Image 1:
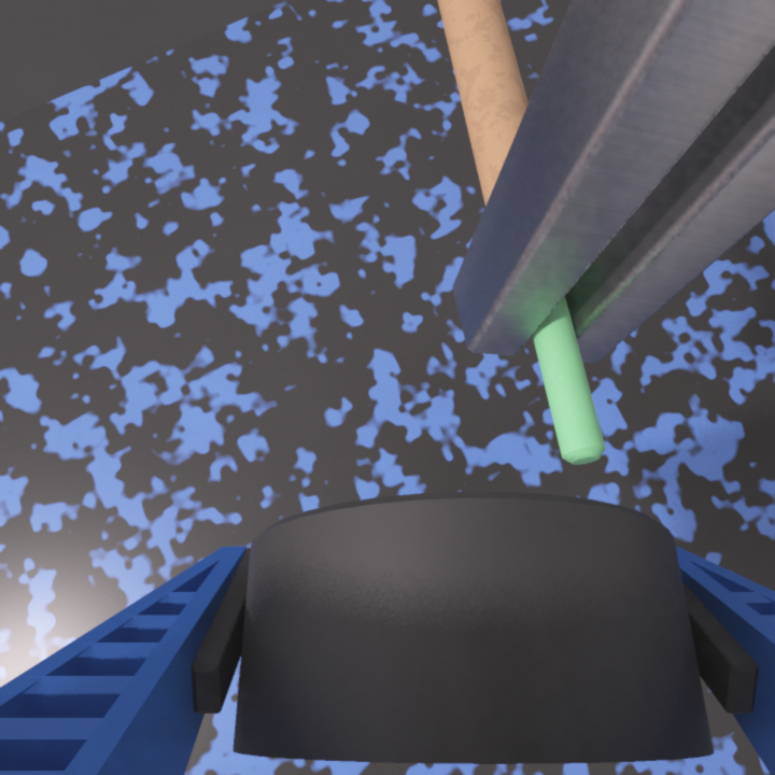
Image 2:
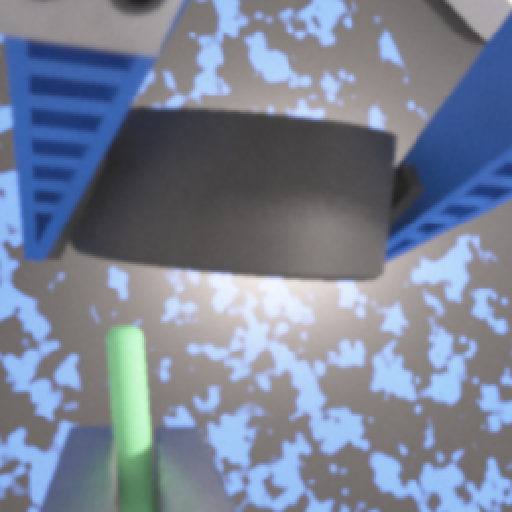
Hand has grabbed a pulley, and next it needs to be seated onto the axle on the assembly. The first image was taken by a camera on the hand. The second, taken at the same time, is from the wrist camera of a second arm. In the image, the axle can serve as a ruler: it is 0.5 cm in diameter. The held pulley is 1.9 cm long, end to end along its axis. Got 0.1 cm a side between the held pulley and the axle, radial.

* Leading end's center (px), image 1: [456, 549]
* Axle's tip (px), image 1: [585, 460]
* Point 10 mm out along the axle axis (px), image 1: [608, 548]
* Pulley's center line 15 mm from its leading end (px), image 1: [462, 698]
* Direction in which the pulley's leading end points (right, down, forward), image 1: [0.00, -0.90, 0.43]
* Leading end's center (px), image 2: [222, 262]
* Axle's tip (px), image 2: [123, 327]
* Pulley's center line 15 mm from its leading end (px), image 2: [232, 159]
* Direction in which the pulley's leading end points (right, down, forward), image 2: [-0.08, 1.00, 0.05]
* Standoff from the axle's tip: 7.6 mm
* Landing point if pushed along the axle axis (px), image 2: [226, 313]
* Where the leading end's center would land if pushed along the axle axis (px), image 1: [444, 482]
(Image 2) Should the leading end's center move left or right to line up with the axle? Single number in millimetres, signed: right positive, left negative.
-14.7
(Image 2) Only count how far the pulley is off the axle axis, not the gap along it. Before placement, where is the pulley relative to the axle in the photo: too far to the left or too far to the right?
It's too far to the right.
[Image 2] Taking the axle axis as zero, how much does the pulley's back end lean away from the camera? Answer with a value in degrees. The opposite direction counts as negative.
-1
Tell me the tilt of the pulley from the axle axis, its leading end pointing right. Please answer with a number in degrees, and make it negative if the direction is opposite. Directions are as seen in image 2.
-9
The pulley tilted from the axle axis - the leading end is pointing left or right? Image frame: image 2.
Left
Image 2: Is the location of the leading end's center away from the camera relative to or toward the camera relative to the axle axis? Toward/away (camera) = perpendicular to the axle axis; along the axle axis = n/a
Away
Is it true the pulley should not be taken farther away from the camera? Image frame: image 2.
Yes
